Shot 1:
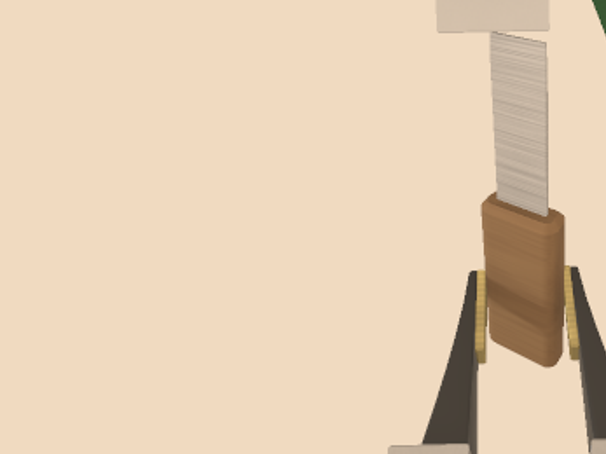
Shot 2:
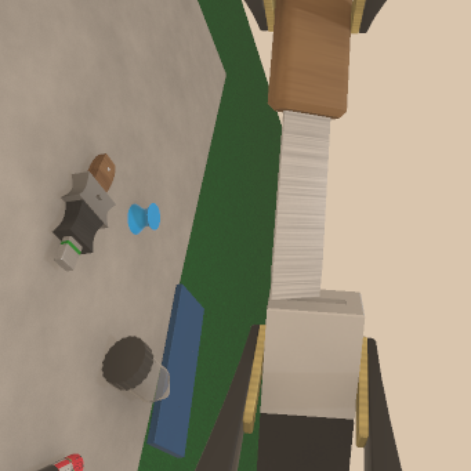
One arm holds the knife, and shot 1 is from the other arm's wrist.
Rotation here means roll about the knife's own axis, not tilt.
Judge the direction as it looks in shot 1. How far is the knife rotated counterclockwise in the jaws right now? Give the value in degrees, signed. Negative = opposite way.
-31
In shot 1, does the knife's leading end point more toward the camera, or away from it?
Toward
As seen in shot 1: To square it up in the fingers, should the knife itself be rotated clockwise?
No
